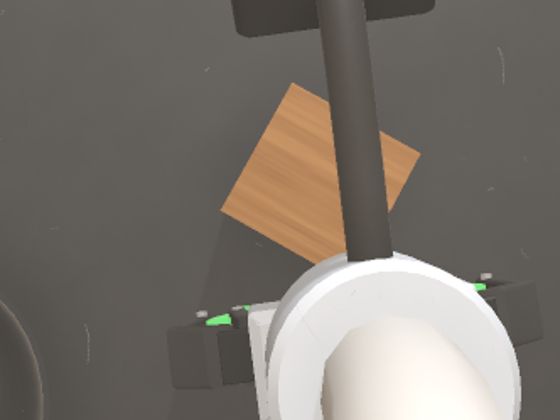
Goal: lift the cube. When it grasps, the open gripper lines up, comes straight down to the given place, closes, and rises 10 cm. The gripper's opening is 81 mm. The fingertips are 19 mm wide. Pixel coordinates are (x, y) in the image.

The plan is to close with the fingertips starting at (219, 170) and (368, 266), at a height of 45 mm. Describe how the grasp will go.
It's held firmly, and lifts cleanly.
